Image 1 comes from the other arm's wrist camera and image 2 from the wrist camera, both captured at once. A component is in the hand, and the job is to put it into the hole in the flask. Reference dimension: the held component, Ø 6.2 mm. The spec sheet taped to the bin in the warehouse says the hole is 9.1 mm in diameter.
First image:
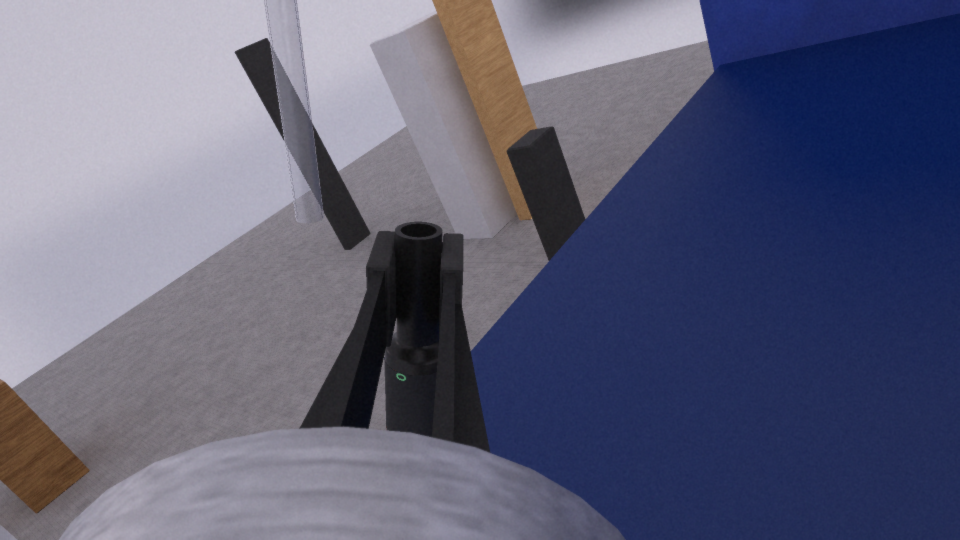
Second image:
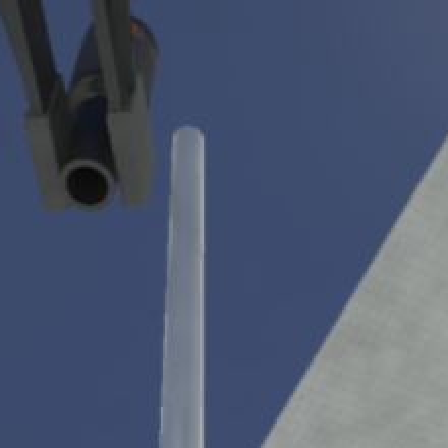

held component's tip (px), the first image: (310, 218)
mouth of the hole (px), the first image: (418, 230)
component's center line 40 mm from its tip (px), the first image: (284, 29)
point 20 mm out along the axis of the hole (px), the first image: (418, 152)
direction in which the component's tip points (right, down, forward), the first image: [0.00, 0.90, 0.44]
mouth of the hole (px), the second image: (87, 185)
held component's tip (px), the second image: (188, 140)
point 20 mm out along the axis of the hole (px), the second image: (75, 234)
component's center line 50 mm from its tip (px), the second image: (185, 273)
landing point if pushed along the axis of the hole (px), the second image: (190, 125)
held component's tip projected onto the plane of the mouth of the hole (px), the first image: (312, 246)

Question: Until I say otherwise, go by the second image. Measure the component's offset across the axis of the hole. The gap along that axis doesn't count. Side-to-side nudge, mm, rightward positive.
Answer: -18.4 mm

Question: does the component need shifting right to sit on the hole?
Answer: no

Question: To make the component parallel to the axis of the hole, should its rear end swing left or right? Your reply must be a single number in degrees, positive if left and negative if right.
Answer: 3

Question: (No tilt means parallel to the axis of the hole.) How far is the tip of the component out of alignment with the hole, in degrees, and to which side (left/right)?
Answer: 3 degrees, left

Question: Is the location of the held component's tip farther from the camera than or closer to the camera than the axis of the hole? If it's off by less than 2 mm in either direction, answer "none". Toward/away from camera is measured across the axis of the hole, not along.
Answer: closer

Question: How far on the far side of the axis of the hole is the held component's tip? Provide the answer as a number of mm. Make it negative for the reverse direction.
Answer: -19.2
